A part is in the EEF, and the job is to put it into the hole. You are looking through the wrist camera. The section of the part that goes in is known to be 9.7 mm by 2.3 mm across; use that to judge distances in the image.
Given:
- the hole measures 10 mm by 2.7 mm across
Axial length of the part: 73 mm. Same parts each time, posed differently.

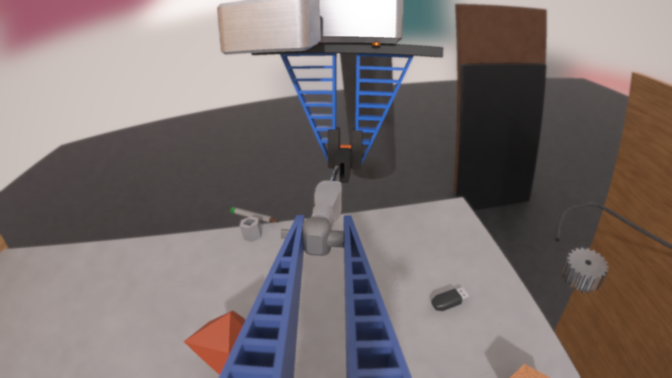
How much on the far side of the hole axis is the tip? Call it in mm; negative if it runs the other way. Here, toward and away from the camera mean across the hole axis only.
2.2
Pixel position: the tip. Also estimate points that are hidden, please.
(337, 173)

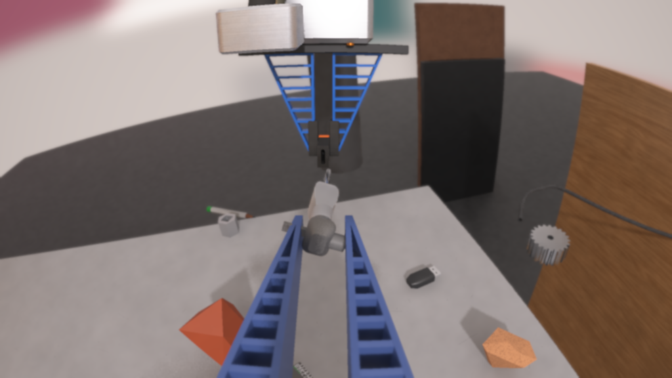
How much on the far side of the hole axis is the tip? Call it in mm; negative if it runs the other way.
2.9
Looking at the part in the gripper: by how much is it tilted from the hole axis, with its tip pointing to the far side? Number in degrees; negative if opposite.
2
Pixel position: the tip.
(326, 176)

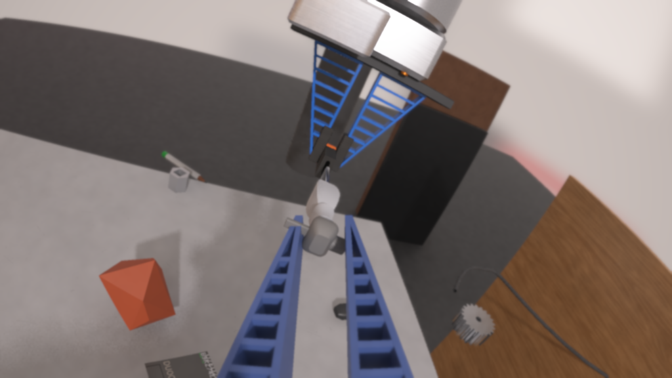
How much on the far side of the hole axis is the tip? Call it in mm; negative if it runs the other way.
0.0
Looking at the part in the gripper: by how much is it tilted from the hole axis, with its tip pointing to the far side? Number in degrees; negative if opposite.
0
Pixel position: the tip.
(324, 173)

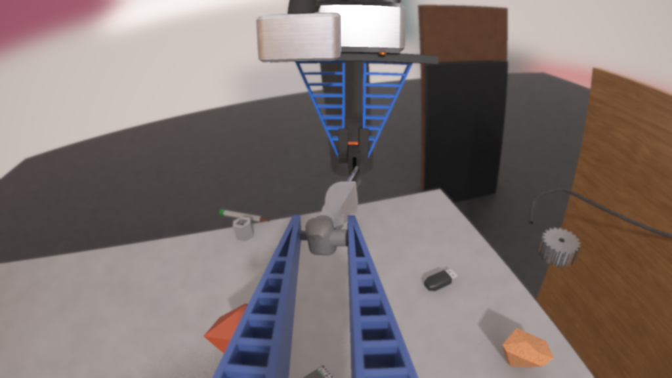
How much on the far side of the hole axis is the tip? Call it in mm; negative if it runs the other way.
-4.1
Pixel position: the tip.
(358, 174)

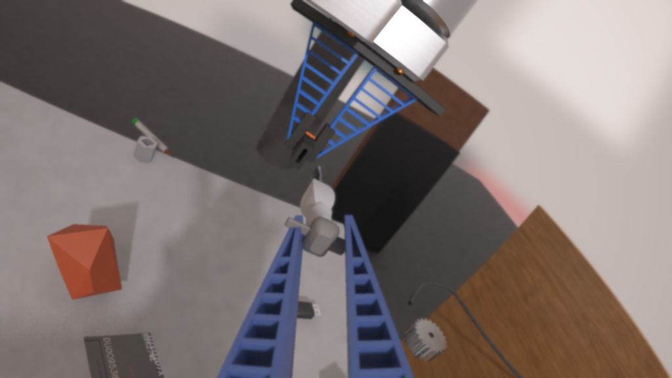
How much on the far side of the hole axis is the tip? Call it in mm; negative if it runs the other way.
9.1
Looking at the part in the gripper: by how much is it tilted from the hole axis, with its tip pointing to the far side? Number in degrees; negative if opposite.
0
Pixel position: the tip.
(315, 173)

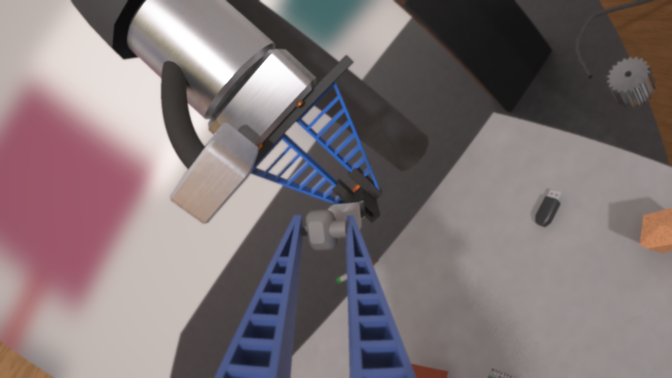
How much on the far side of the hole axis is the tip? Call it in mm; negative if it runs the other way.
-3.3
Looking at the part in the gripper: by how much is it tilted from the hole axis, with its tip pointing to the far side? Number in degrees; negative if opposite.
23
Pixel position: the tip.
(363, 209)
